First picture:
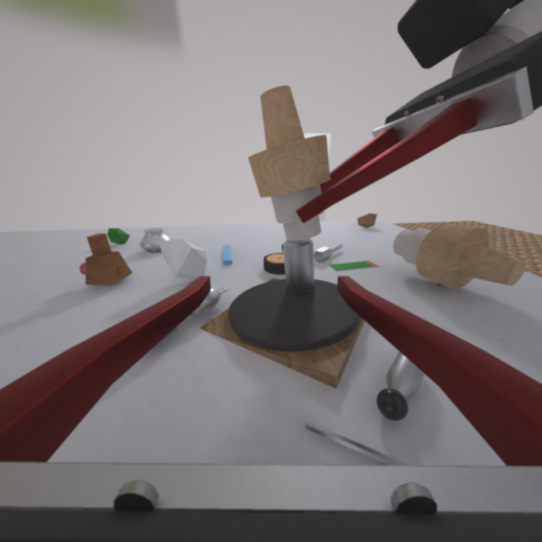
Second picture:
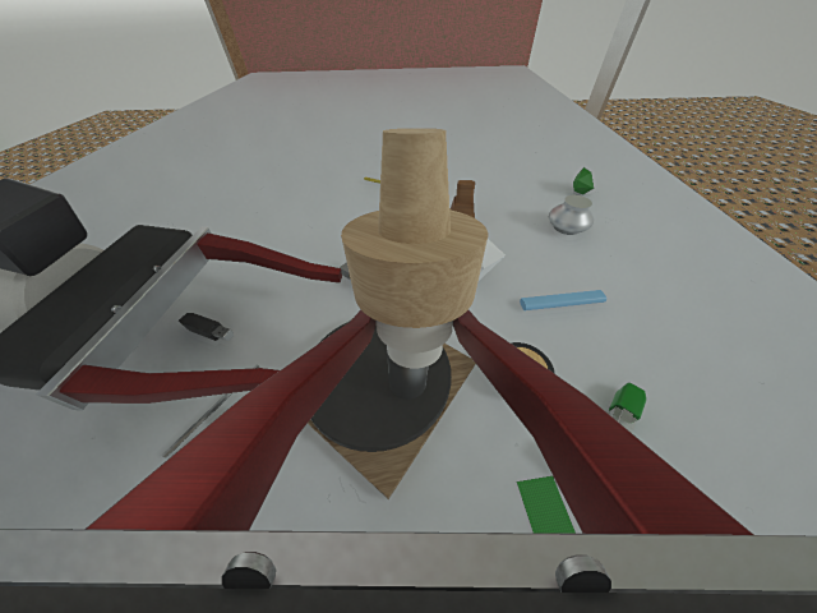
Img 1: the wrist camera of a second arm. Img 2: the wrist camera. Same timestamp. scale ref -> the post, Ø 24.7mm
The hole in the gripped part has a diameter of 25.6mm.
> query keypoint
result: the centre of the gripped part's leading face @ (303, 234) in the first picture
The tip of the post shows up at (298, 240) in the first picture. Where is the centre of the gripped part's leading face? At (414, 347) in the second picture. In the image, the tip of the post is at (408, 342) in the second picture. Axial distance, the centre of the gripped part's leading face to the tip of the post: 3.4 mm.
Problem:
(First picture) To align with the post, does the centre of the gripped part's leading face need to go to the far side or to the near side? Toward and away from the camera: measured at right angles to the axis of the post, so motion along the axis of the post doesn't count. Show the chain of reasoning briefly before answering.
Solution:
The first picture: leading end at (303, 234), post at (298, 240)
The second picture: leading end at (414, 347), post at (408, 342)
Let g be the gap along the axis, d the offset away from the first picture's camera, and s the offset to the right in the first picture
s ≈ 4.7 mm
In the first picture it looks 4.2 mm out along the axis: 0.97 g + 0.22 d = 4.2
In the second picture it looks 3.2 mm across the axis (right is positive): 0.99 d - 0.17 s = 3.2
Solving: g = 3.4 mm, d = 4.0 mm
Final answer: Near side

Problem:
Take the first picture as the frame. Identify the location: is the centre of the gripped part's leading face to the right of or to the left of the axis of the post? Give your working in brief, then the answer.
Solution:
Leading end at (303, 234), post at (298, 240)
Gap along the axis ≈ 3.4 mm
Pushed straight on, it lands at (303, 238)
Its miss has a component of 5.7 px right
Scale that way ≈ 1.23 px/mm
Offset = 5.7 / 1.23 = 4.6 mm
Final answer: Right

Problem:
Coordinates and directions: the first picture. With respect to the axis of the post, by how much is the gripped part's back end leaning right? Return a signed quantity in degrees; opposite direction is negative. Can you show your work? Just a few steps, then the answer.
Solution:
Leading end at (303, 234)
50 mm back along its center line: (290, 170)
If it were straight, that would be at (300, 168)
The difference has a component of 10.2 px left
At about 1.35 px/mm, that's 10.2 / 1.35 = 7.6 mm
Its back end leans asin(7.6 / 50) = 9° that way, so its leading end points right
Final answer: -9
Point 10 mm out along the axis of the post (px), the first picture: (297, 227)
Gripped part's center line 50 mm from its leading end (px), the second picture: (414, 263)
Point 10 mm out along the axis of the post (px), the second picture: (409, 331)
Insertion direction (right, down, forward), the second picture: [-0.02, 0.71, 0.70]
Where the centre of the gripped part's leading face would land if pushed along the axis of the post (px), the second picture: (414, 351)

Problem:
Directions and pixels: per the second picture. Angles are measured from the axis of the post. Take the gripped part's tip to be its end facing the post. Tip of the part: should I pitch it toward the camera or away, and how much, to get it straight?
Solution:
Away, 9°
